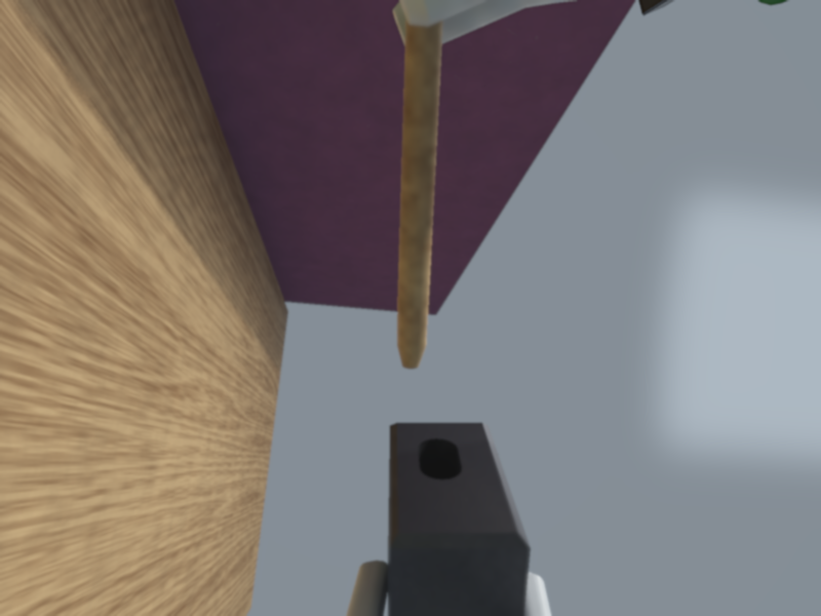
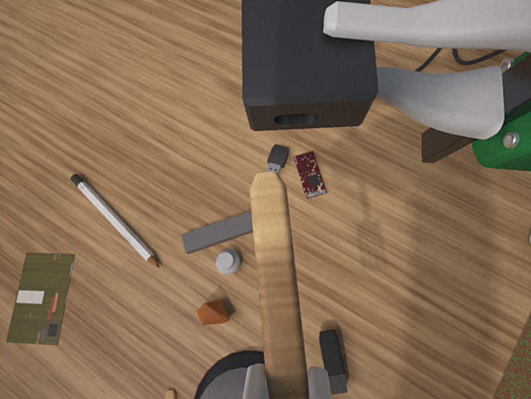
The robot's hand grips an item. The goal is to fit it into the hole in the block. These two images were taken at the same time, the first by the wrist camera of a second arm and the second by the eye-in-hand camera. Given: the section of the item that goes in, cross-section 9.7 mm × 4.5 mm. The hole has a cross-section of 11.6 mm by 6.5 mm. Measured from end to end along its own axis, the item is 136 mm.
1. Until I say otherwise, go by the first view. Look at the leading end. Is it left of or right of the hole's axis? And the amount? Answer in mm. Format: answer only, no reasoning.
left, 5 mm
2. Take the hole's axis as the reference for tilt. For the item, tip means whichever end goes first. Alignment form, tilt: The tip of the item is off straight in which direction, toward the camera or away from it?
The tip is off straight by 4° away from the camera.
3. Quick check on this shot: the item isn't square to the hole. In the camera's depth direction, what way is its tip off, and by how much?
Away from the camera, 4°
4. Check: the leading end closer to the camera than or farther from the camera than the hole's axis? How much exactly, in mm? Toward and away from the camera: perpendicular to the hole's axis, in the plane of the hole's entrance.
farther, 8 mm
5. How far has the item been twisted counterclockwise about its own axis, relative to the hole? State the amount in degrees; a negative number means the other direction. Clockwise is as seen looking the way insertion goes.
0
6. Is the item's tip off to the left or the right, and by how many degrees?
The left, 2°
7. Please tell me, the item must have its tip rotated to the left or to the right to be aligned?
To the right.
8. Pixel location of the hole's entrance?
(439, 457)
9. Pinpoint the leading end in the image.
(410, 360)
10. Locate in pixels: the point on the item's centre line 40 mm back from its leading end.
(420, 97)
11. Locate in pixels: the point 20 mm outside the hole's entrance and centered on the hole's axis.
(443, 336)
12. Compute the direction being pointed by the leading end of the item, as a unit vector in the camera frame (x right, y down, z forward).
[-0.03, 0.93, 0.36]
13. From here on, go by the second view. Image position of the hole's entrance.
(296, 119)
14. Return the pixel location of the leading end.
(266, 173)
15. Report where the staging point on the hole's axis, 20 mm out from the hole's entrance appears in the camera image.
(299, 195)
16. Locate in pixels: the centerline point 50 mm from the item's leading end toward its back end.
(287, 379)
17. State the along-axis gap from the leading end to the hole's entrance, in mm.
13 mm
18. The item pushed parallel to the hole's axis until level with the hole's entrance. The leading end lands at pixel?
(265, 127)
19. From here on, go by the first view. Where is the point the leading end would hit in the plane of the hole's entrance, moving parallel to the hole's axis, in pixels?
(409, 431)
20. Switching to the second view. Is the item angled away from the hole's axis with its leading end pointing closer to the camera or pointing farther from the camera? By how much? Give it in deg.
farther, 1°
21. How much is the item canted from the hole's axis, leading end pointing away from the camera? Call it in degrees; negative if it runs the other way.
1
